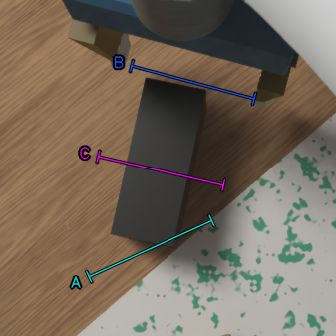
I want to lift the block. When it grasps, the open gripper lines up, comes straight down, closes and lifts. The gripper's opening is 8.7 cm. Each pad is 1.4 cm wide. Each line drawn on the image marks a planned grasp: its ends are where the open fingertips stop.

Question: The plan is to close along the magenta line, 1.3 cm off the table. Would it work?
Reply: Yes.
